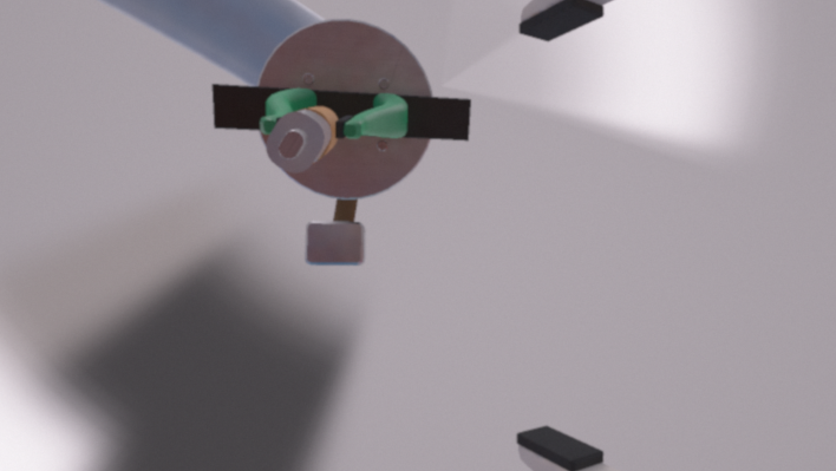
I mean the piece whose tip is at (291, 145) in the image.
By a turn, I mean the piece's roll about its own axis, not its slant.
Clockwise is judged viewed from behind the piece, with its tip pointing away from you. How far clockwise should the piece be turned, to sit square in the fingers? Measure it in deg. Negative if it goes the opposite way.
31
